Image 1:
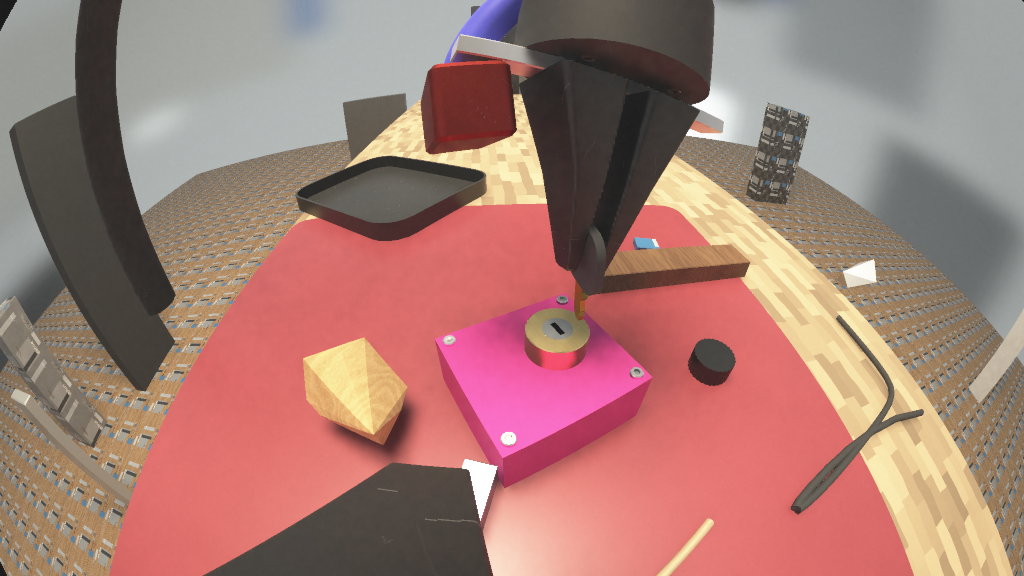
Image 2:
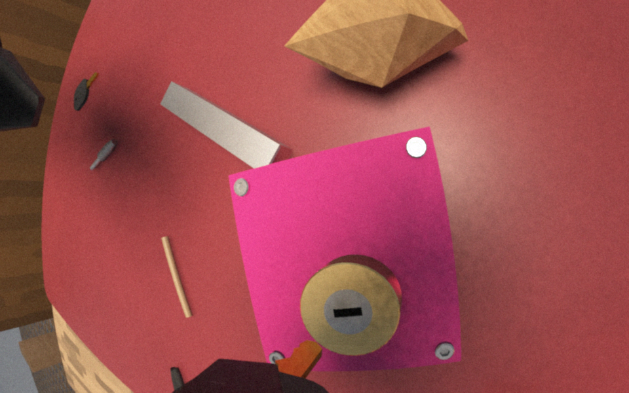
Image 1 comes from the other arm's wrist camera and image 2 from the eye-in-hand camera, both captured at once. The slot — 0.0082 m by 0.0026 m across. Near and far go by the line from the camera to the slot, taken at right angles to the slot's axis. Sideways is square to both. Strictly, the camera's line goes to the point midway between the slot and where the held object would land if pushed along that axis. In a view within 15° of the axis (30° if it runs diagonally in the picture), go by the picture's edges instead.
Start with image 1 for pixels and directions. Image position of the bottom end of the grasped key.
(579, 318)
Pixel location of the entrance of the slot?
(557, 328)
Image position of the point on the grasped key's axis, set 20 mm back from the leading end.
(582, 279)
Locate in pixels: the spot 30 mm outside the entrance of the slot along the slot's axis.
(563, 272)
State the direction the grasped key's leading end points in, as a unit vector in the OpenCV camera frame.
[0.04, 0.77, 0.63]
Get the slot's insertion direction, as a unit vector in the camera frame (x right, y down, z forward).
[-0.01, 0.78, 0.62]
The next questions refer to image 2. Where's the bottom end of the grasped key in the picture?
(311, 344)
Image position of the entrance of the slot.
(347, 312)
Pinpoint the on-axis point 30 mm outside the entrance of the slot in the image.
(311, 369)
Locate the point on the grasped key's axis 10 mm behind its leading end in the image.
(296, 361)
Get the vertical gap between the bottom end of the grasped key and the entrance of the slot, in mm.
10.5
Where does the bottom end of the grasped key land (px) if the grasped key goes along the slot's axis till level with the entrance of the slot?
(323, 328)
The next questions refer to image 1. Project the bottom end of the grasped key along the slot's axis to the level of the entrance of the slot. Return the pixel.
(576, 336)
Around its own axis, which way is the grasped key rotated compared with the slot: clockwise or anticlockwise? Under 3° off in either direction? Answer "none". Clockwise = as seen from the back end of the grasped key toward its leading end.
Clockwise
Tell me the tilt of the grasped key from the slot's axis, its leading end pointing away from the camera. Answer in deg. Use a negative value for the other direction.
2
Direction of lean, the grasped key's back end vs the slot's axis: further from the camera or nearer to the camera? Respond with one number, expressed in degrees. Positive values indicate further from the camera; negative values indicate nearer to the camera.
-2
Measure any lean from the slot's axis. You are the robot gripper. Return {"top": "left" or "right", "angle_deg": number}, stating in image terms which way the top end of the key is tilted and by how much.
{"top": "left", "angle_deg": 3}
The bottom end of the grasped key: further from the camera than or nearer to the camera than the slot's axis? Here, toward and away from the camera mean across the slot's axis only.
Nearer
